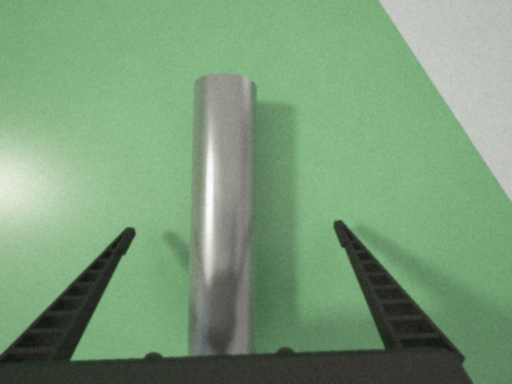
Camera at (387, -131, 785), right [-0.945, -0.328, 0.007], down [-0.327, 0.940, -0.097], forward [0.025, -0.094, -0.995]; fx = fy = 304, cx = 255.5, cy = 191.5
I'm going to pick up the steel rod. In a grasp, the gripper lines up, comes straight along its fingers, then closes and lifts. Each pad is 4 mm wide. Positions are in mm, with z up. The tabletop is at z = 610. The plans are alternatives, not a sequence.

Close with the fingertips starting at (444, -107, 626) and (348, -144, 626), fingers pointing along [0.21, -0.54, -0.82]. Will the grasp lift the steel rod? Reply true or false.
true

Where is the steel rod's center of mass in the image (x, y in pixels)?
(223, 219)

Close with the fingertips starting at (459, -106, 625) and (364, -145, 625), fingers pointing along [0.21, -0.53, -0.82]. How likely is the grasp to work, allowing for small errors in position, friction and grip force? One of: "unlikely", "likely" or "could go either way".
likely

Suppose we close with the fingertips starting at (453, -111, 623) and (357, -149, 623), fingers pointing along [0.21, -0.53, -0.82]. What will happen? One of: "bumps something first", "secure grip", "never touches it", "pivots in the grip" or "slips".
secure grip
